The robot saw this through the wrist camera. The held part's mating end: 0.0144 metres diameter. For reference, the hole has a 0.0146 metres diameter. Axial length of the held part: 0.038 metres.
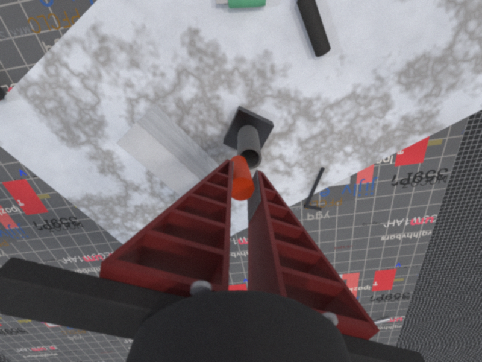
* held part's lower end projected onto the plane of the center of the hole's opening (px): (238, 159)
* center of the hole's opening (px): (249, 158)
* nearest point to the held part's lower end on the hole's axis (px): (249, 162)
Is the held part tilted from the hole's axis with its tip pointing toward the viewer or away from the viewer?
away
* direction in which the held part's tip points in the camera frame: [-0.06, -0.45, 0.89]
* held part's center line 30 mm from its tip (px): (240, 182)
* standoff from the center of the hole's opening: 6.5 mm
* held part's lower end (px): (238, 163)
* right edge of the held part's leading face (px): (246, 162)
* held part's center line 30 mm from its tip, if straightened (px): (237, 185)
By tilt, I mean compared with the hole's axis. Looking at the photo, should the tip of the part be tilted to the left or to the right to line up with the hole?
To the right.
